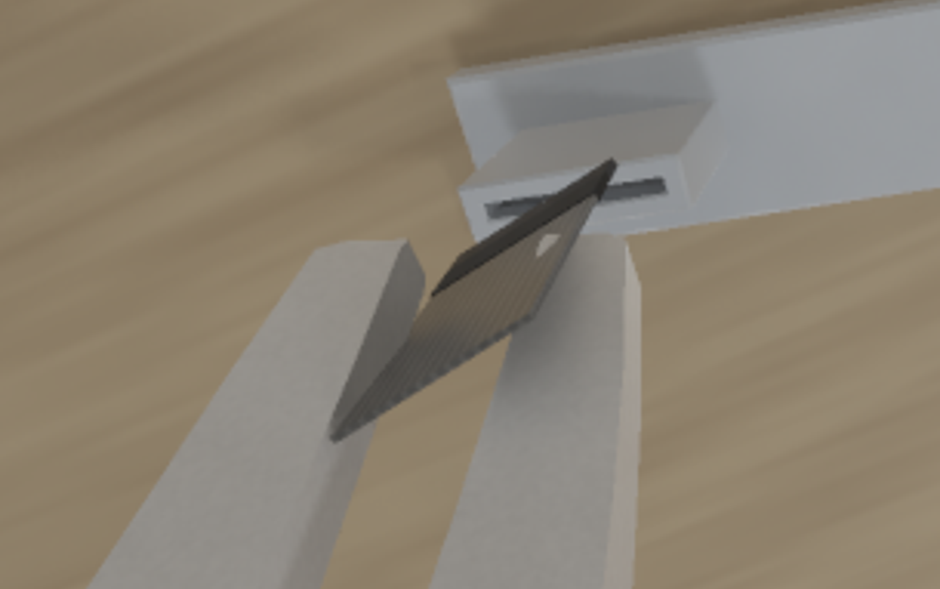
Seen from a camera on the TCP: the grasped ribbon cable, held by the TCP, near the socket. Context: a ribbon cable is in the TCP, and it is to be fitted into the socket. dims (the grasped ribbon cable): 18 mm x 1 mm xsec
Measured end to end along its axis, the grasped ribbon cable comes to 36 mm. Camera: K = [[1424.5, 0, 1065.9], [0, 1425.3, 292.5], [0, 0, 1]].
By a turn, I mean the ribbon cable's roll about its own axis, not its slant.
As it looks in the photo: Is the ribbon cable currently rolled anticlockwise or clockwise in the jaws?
anticlockwise
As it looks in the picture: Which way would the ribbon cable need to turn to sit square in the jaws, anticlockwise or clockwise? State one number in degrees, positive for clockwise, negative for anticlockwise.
30
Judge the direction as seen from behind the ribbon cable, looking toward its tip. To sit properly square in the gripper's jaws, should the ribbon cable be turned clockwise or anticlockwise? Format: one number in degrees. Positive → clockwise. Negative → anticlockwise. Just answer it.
30
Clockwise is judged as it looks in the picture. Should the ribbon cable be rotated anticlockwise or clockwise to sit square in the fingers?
clockwise
